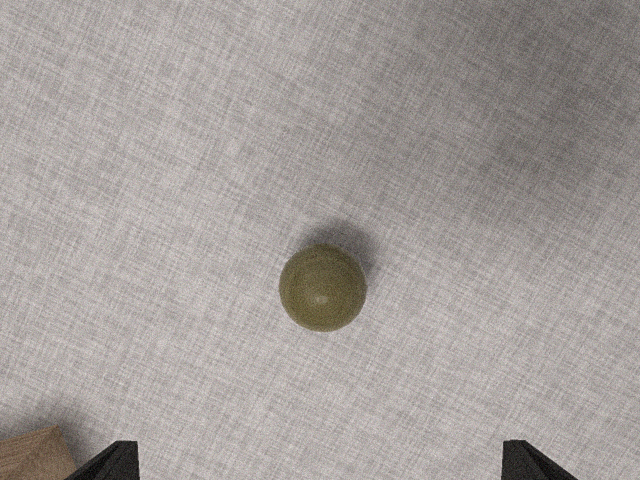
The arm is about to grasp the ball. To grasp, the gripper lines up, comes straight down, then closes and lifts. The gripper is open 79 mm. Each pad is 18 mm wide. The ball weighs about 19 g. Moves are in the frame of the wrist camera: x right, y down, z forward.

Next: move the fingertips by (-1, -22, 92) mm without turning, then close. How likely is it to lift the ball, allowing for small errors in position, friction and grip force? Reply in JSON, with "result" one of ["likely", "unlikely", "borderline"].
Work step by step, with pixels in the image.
Open fingertips: (217, 315) and (417, 315)
Their height above the table: 46 mm
Way in: clear.
Between the pads: nothing. They close 7 mm short of it.
Answer: {"result": "unlikely"}
